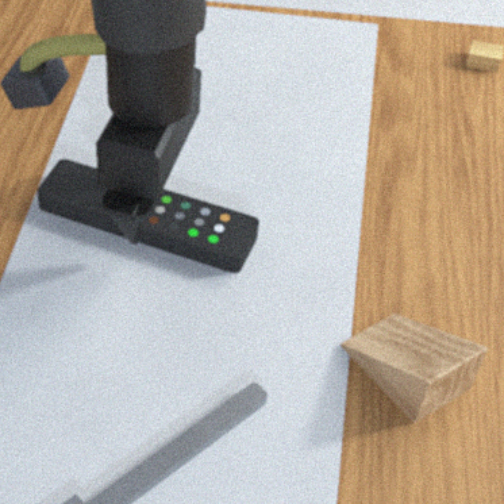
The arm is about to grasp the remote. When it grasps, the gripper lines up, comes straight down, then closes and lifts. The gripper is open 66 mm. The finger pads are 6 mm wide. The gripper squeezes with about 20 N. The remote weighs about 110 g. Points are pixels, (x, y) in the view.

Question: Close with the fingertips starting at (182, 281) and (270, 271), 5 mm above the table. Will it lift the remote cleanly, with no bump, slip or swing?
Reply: No.
